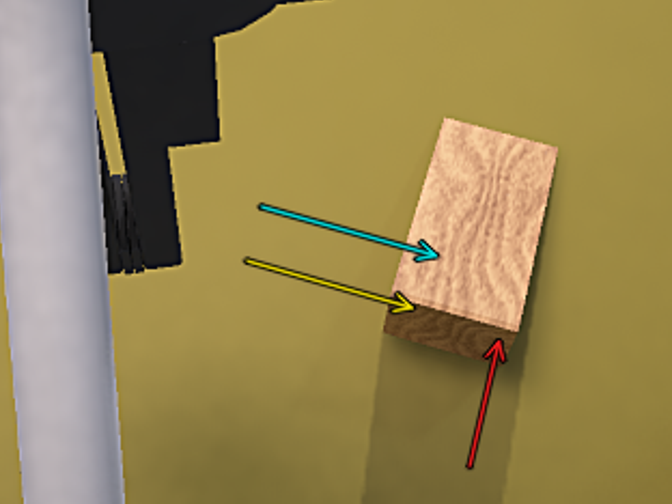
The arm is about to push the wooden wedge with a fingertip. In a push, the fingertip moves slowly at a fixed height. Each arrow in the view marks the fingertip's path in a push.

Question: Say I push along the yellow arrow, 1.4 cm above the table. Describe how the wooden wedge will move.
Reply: It slides, and turns counterclockwise by about 25° (seen from above).
